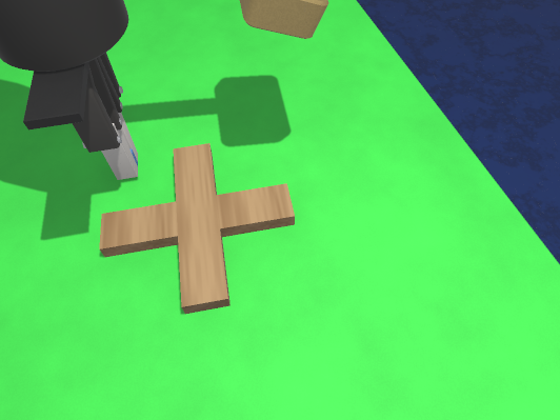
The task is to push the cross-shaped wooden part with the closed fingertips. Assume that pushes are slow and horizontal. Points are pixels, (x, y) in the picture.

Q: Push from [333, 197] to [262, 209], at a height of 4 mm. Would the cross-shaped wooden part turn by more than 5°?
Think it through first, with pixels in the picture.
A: In the picture, it goes mostly left.
The center of mass is at [198, 219].
The push's line passes through the center of mass.
Pushing left, through the center of mass, slides it with almost no turn.
Answer: No.
